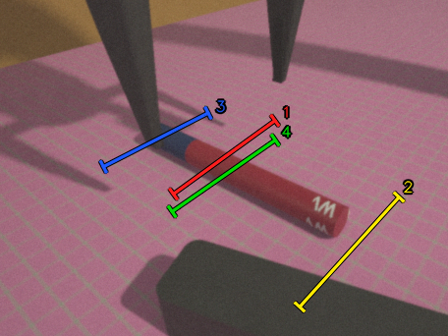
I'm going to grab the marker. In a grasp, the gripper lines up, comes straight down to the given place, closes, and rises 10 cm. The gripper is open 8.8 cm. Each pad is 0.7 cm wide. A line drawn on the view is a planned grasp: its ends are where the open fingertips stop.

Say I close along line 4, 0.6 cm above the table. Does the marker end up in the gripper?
Yes.
